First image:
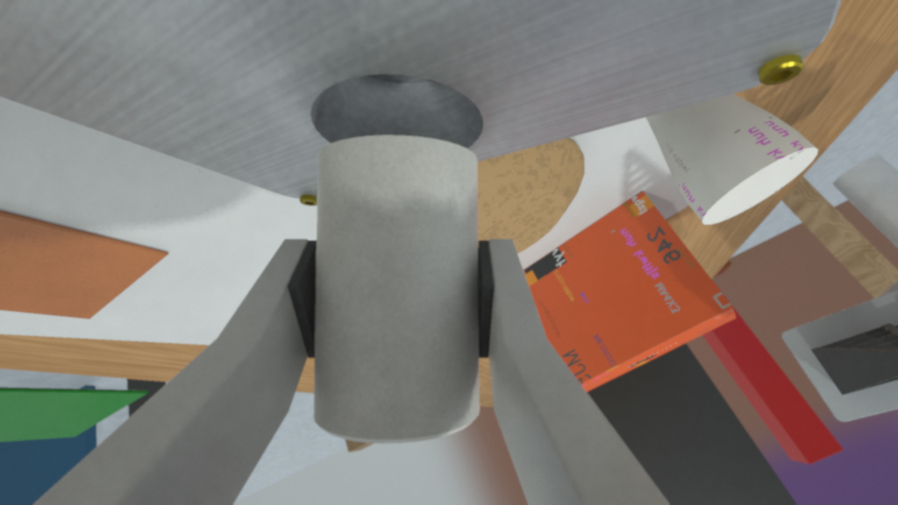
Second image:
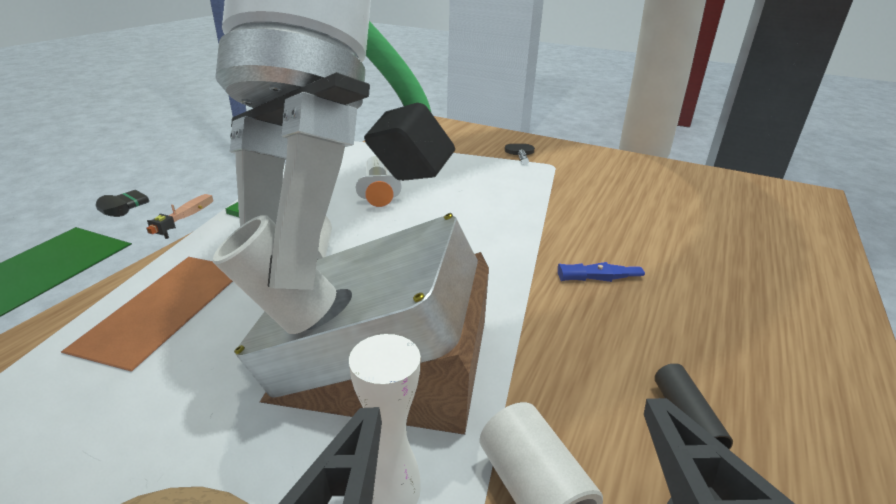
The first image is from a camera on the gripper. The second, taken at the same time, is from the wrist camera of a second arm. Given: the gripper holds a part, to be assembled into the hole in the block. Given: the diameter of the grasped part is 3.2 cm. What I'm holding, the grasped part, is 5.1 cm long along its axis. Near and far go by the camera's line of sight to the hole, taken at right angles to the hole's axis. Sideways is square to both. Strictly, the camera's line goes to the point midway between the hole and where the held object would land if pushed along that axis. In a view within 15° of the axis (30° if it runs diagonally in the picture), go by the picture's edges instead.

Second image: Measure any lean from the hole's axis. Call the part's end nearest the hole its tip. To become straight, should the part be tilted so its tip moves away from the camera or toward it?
It should be tilted so its tip moves toward the camera.
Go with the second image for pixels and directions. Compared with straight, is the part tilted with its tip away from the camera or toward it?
It's tilted with its tip away from the camera.
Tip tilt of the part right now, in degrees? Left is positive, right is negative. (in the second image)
-9°
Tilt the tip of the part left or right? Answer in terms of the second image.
Left
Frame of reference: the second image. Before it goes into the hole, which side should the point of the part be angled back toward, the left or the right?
It should be angled back toward the left.
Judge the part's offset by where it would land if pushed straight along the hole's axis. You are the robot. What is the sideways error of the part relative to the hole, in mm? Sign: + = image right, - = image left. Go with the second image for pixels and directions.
-5.5 mm
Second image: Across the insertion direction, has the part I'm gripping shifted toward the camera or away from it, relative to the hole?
It has shifted toward the camera.
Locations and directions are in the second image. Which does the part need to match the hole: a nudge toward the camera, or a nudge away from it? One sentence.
It needs a nudge away from the camera.
